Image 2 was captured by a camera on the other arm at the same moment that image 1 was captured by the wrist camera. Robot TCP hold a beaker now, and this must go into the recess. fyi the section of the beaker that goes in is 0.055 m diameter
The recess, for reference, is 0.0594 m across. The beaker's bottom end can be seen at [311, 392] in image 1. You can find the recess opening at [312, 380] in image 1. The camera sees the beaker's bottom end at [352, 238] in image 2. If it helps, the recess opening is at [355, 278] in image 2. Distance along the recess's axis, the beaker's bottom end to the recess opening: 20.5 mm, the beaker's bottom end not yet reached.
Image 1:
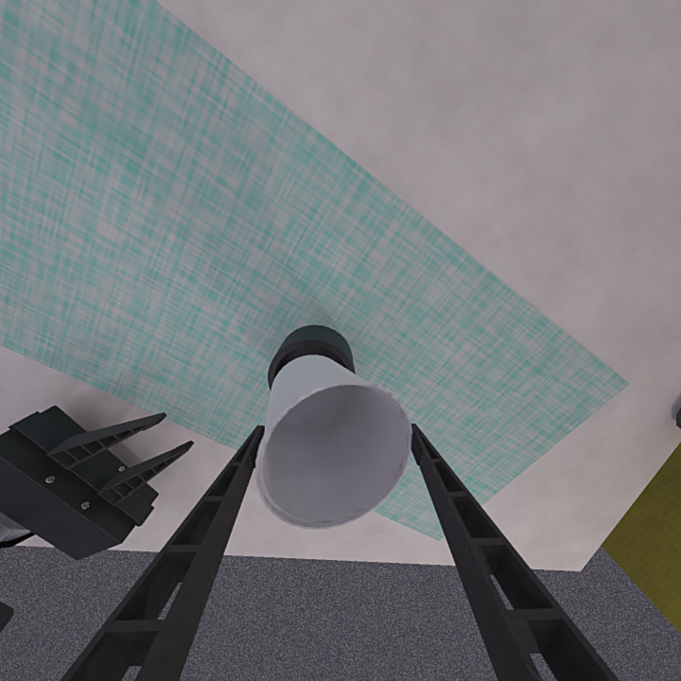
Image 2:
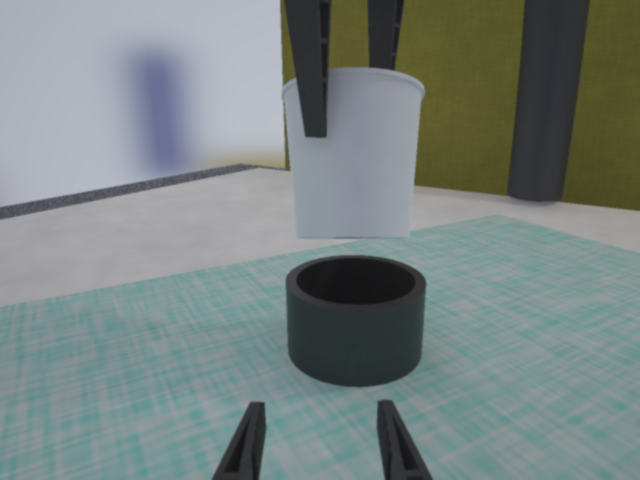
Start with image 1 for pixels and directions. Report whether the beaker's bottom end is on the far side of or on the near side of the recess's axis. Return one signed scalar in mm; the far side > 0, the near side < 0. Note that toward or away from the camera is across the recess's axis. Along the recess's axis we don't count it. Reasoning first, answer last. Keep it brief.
Image 1: leading end at [311, 392], recess at [312, 380]
Image 2: leading end at [352, 238], recess at [355, 278]
Let g be the gap along the axis, d the offset away from image 1's camera, and s the offset to the right in image 1
s ≈ 0.9 mm
In image 1 it looks 8.1 mm out along the axis: 0.51 g + 0.86 d = 8.1
In image 2 it looks 19.8 mm out along the axis: 0.92 g - 0.22 d + 0.32 s = 19.8
Solving: g = 20.5 mm, d = -2.8 mm
Answer: -2.8
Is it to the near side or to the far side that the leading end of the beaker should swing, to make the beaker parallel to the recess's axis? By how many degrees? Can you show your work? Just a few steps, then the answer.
Leading end at [311, 392]
50 mm back along its center line: [329, 431]
If it were straight, that would be at [301, 446]
The difference has a component of 15.3 px to the near side
At about 1.56 px/mm, that's 15.3 / 1.56 = 9.8 mm
Its back end leans asin(9.8 / 50) = 11° that way, so its leading end points to the far side
Answer: Near side, 11°
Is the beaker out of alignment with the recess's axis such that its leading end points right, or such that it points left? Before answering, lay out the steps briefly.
Leading end at [311, 392]
50 mm back along its center line: [329, 431]
If it were straight, that would be at [301, 446]
The difference has a component of 24.7 px right
At about 1.96 px/mm, that's 24.7 / 1.96 = 12.6 mm
Its back end leans asin(12.6 / 50) = 15° that way, so its leading end points left
Answer: Left
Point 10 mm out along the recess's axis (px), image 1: [310, 387]
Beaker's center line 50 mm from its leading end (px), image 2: [352, 136]
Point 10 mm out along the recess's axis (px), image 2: [355, 259]
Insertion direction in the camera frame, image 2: [0.00, 0.95, 0.30]
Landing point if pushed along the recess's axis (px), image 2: [351, 276]
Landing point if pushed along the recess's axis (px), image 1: [313, 378]
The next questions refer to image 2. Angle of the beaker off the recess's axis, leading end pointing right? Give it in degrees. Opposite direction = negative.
1
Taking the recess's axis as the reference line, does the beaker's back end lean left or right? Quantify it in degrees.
Left, 1°
